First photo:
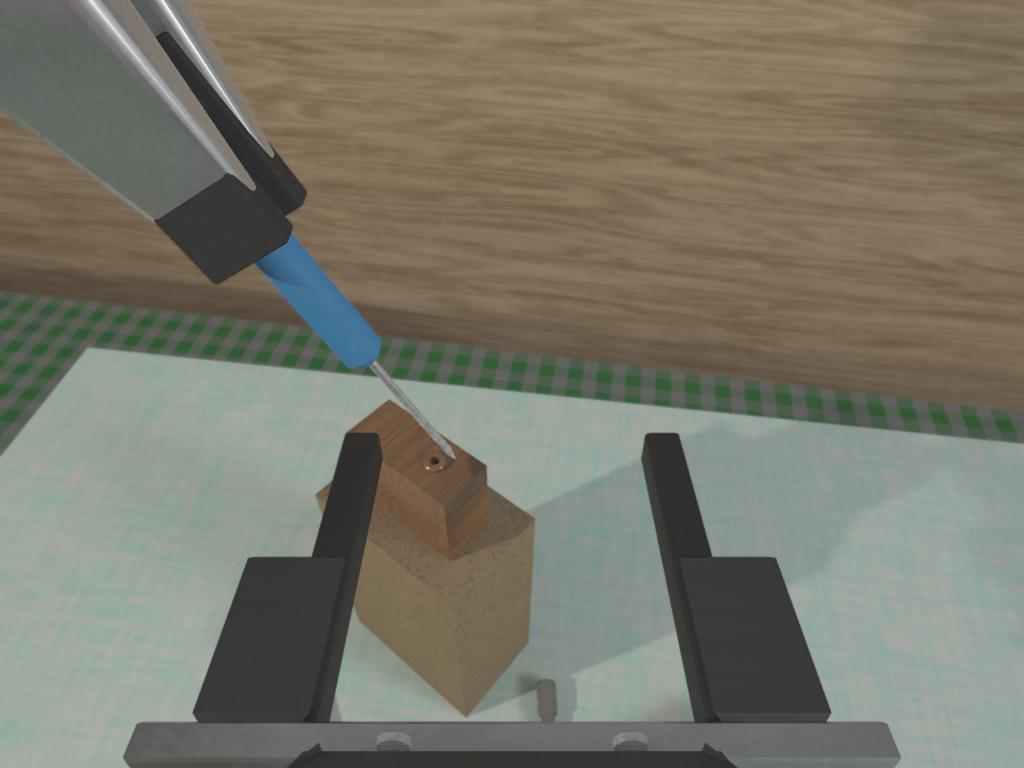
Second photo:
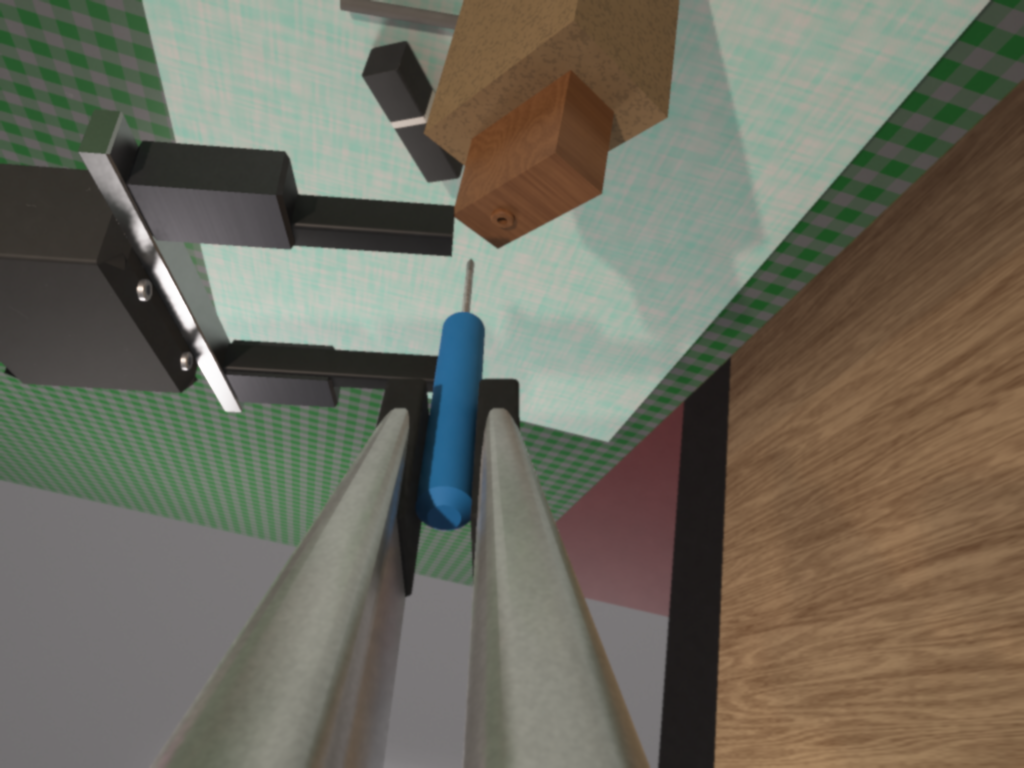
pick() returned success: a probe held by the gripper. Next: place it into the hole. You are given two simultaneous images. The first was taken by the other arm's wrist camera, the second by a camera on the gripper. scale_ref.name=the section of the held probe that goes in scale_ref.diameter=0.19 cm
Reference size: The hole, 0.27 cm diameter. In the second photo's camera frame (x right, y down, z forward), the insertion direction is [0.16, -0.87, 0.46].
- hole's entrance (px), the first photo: [434, 460]
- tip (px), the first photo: [455, 458]
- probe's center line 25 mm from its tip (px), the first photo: [395, 390]
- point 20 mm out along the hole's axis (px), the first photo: [428, 409]
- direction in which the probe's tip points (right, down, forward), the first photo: [0.49, 0.67, 0.56]
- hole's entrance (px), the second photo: [502, 220]
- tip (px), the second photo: [471, 258]
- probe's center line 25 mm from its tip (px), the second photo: [466, 304]
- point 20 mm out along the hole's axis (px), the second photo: [488, 285]
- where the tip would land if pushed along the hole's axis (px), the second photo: [477, 231]
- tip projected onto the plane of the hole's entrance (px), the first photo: [457, 479]
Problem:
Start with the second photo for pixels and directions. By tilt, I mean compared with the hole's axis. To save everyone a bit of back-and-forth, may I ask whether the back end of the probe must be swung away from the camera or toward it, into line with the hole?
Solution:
Away
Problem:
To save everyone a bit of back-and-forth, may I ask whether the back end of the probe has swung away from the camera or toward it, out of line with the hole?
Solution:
Toward
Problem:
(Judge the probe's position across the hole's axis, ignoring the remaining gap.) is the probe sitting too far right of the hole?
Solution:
no
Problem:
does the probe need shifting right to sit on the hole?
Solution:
yes
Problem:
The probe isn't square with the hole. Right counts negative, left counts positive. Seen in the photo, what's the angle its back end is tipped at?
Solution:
-4°
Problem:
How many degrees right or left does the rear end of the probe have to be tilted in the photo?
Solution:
4° left.
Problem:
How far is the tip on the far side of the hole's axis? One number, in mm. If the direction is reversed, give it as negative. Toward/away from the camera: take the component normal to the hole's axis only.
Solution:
+6.6
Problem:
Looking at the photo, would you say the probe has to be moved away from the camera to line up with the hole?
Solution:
No
